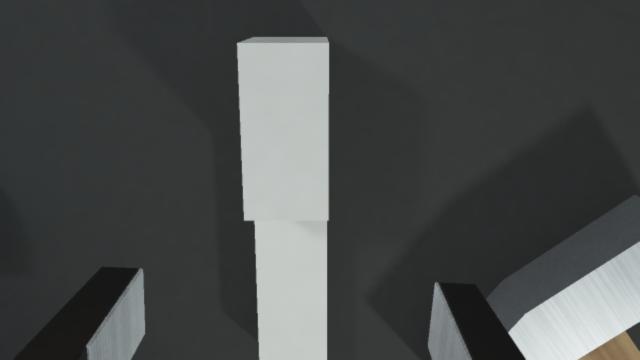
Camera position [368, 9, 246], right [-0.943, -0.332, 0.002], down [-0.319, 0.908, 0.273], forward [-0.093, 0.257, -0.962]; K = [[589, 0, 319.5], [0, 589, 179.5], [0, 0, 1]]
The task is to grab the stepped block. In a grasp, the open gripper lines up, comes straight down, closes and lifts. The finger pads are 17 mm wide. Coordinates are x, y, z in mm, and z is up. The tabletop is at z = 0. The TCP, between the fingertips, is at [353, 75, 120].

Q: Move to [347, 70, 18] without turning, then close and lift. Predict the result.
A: It's held firmly, and lifts cleanly.

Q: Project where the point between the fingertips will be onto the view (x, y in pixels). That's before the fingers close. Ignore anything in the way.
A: [317, 180]
